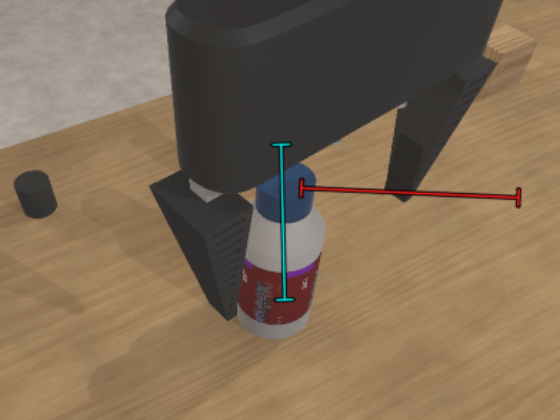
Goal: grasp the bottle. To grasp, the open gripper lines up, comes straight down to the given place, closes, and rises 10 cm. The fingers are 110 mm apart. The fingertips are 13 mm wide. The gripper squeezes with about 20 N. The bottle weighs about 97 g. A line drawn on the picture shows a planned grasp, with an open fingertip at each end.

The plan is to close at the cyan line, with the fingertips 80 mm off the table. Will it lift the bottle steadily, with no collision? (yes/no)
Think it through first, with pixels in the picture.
Open fingertips: (284, 299) and (281, 144)
Way in: clear.
The fingers overlap it by 22 mm from their tips.
Width at the pads: 34 mm
Once gripped, the pads press on it about 30° from head-on.
Weight: about 97 g
Center of mass: (277, 260), 1 mm horizontally from the middle of where it's gripped
The pads can hold that.
Answer: yes
